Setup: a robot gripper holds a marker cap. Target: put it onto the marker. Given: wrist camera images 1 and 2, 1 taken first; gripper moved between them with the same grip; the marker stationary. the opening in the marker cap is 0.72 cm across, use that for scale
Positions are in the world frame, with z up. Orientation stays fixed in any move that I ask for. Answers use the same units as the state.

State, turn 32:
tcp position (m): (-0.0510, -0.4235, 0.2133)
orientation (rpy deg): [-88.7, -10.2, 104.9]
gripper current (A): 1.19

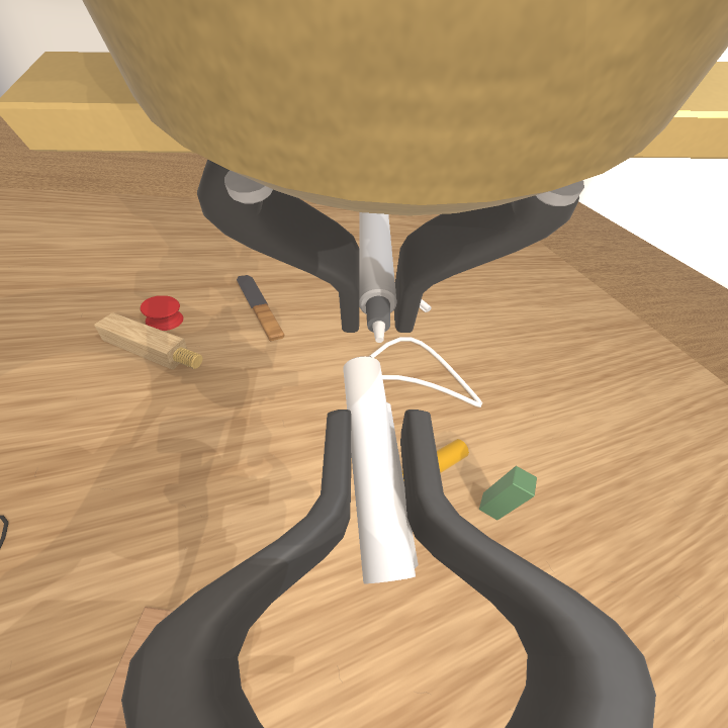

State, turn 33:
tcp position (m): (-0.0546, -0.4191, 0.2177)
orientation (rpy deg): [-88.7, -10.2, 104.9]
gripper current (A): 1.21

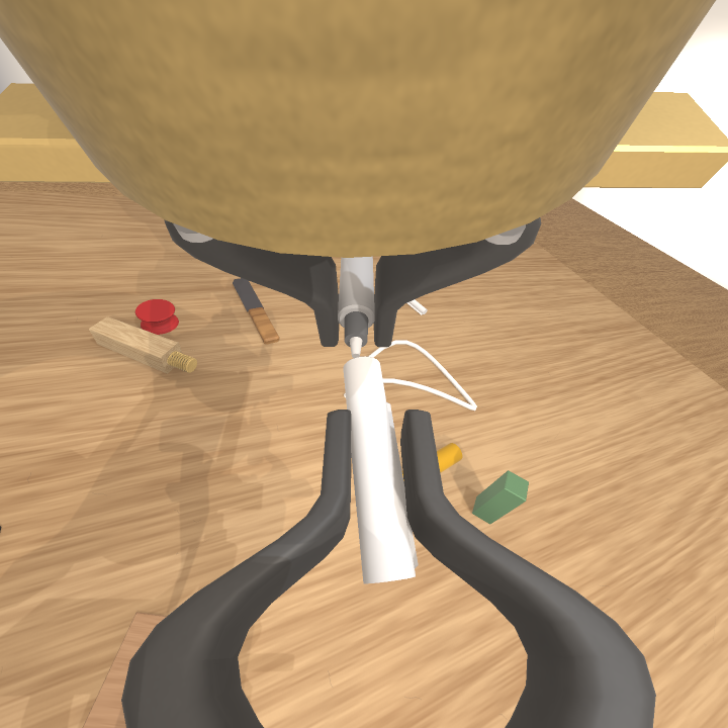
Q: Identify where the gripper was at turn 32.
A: (-0.0510, -0.4235, 0.2133)
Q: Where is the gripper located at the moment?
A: (-0.0546, -0.4191, 0.2177)
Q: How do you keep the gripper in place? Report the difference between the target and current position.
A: (0.0000, 0.0000, 0.0000)
